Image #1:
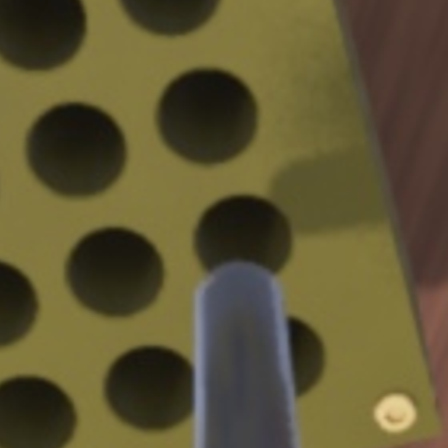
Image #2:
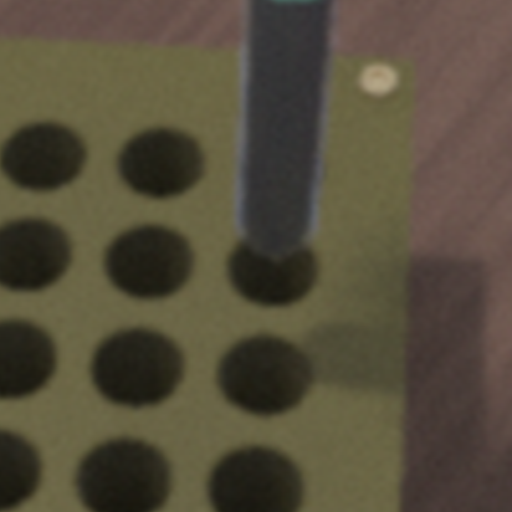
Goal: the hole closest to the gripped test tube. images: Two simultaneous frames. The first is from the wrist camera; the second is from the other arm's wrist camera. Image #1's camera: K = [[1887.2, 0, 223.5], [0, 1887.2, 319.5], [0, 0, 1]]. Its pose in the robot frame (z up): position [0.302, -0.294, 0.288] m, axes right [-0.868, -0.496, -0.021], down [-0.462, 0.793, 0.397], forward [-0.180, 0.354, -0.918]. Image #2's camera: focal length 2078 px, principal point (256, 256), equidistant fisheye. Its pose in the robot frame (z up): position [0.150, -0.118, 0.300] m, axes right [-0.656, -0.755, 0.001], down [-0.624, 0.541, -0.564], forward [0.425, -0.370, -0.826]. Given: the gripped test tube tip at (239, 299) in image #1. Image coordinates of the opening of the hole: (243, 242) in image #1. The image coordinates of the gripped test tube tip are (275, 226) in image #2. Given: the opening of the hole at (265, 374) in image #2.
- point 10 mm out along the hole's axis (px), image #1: (242, 270)
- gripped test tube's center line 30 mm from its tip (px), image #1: (245, 417)
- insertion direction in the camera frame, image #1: [0.02, -0.40, 0.92]
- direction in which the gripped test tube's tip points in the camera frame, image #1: [-0.02, -0.41, 0.91]
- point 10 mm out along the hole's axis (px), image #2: (265, 335)
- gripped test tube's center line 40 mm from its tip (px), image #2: (289, 27)
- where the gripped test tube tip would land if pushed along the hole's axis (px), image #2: (273, 349)
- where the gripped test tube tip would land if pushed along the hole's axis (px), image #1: (242, 212)
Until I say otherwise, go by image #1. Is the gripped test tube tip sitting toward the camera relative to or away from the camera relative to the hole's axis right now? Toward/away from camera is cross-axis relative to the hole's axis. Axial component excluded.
toward
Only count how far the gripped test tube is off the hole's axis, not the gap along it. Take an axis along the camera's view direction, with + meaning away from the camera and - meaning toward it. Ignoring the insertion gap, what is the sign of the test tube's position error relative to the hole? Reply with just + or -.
-
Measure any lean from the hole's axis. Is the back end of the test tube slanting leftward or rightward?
It slants rightward.
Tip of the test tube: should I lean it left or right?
Right.
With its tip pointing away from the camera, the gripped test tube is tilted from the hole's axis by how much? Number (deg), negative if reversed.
-1
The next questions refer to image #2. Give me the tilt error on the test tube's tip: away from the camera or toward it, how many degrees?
Away from the camera, 2°
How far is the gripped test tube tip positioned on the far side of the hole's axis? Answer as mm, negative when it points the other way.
+4
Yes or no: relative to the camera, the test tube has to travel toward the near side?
Yes
